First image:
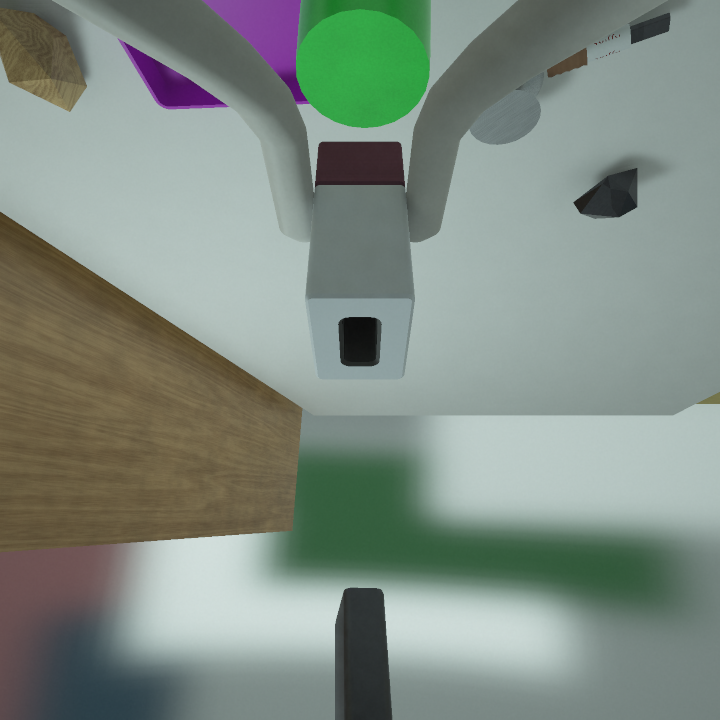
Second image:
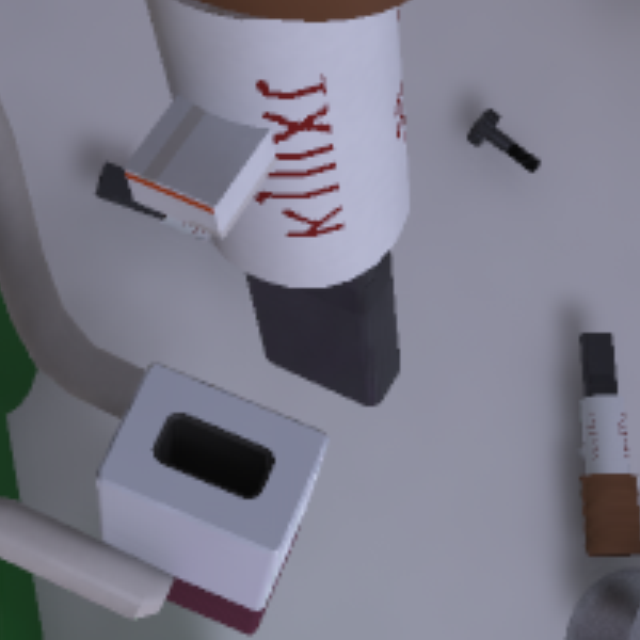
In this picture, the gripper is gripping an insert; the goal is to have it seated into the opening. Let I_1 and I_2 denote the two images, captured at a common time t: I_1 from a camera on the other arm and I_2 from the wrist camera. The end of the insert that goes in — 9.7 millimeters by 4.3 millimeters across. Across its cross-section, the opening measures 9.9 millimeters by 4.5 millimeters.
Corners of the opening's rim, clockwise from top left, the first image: [341, 319], [378, 319], [375, 364], [344, 364]
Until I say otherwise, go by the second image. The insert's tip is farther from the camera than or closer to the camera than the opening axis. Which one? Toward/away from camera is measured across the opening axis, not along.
Closer
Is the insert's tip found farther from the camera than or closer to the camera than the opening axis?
Closer
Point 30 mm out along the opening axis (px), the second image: [233, 319]
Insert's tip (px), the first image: [358, 605]
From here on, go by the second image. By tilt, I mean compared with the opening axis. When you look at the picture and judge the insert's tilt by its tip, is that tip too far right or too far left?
The tip is too far right.
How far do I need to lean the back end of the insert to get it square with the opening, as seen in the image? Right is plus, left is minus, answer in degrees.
12.6°
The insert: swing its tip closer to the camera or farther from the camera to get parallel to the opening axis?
Farther
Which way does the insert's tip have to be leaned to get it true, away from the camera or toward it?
Away
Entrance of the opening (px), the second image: [213, 455]
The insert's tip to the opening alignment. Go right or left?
Left
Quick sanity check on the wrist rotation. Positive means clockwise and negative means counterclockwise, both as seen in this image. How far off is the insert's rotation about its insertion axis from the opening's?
8.0°
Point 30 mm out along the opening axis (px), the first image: [359, 595]
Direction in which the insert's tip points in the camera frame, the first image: [-0.03, -0.67, 0.74]
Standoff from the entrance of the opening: 29.9 mm
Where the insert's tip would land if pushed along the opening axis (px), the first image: [358, 376]
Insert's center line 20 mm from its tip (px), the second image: [306, 203]
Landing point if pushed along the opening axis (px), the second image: [293, 490]
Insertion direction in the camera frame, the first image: [0.00, -0.82, 0.57]
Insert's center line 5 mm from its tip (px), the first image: [359, 657]
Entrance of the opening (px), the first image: [359, 343]
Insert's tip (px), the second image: [332, 363]
